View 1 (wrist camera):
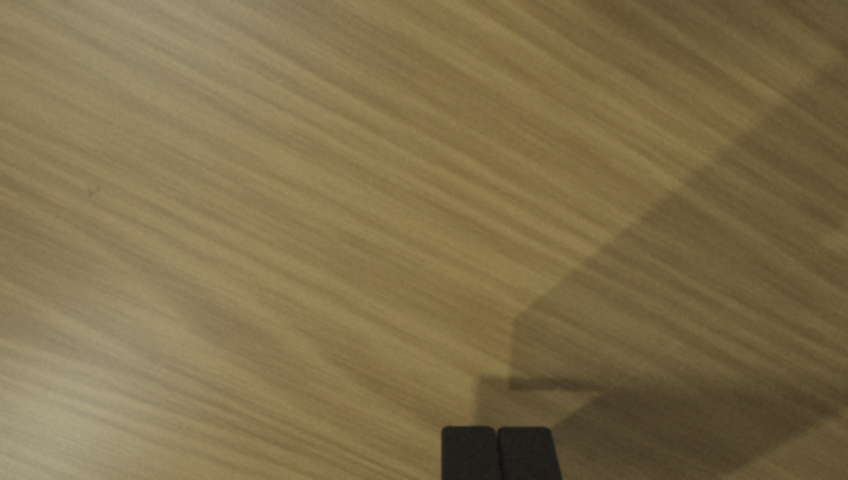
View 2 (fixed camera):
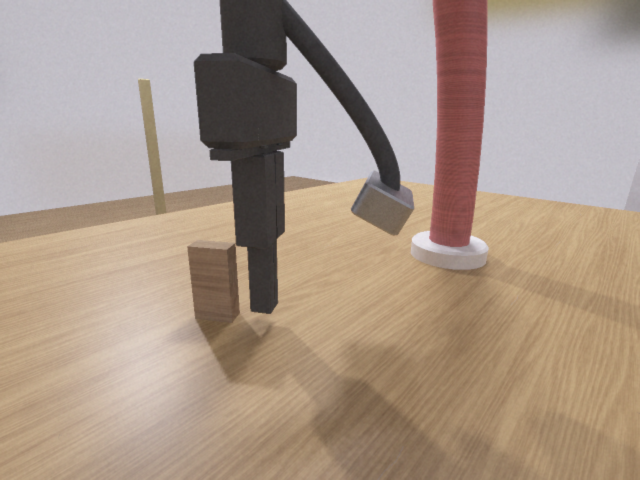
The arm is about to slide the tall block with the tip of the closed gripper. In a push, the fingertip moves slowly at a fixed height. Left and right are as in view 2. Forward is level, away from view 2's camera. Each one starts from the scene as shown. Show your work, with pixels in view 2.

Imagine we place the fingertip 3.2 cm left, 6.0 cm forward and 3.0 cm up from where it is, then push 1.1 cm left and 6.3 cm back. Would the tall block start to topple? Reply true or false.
Center of mass: (214, 281)
Path: (239, 247) to (207, 273)
The push is 4.4 cm up, and the edge of the base is 0.8 cm past the center of mass.
Tipping takes table friction over about 0.2, and most tables have more.
Answer: true

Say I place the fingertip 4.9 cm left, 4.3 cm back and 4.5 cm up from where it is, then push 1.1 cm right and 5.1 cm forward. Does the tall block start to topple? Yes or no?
Center of mass: (214, 281)
Path: (177, 278) to (216, 251)
The push is 5.8 cm up, and the edge of the base is 0.8 cm past the center of mass.
Tipping takes table friction over about 0.1, and most tables have more.
Answer: Yes
